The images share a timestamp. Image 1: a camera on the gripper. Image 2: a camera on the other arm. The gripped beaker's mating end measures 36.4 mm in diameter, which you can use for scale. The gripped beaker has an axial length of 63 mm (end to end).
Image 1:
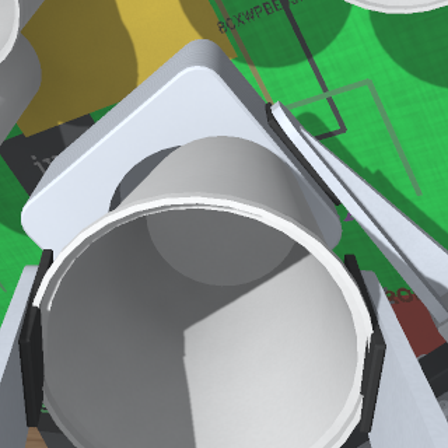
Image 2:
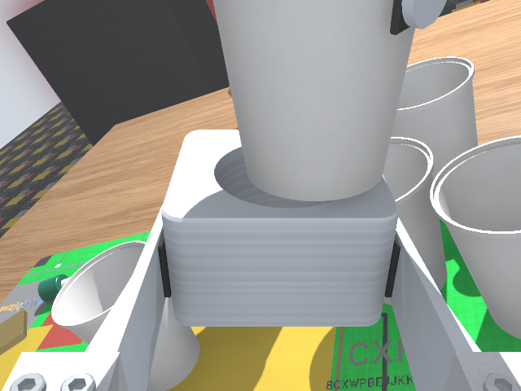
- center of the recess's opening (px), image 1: (192, 228)
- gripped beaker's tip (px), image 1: (222, 214)
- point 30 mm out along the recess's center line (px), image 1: (187, 286)
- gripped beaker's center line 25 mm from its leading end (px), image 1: (214, 260)
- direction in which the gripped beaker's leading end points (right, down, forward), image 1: [0.12, -0.40, 0.91]
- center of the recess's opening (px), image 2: (285, 169)
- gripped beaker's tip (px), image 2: (313, 168)
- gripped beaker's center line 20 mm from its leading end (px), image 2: (314, 96)
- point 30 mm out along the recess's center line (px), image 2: (288, 60)
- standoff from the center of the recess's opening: 1.2 mm
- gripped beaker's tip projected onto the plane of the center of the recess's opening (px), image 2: (313, 172)
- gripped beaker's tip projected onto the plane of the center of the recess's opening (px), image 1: (222, 212)
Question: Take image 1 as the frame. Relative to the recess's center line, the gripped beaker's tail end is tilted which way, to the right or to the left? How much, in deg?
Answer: 3 degrees left
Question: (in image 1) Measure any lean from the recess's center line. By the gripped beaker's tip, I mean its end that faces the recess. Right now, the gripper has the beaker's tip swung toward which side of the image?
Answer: Right
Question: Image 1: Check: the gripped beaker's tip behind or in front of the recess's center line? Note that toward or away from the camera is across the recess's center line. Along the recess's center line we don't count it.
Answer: in front
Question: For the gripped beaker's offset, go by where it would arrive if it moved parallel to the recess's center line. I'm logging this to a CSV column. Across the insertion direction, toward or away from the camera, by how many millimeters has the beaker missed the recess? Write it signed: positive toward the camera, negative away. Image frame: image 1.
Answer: 4.1
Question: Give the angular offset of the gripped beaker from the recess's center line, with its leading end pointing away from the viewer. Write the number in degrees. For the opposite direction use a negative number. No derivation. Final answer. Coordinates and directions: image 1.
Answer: 0
